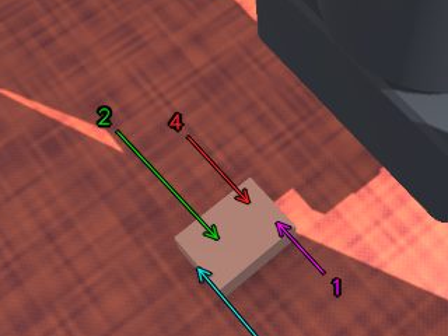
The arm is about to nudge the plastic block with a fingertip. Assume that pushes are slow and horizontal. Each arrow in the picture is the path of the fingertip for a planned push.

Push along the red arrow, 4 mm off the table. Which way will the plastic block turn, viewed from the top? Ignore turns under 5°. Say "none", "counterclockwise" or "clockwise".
clockwise
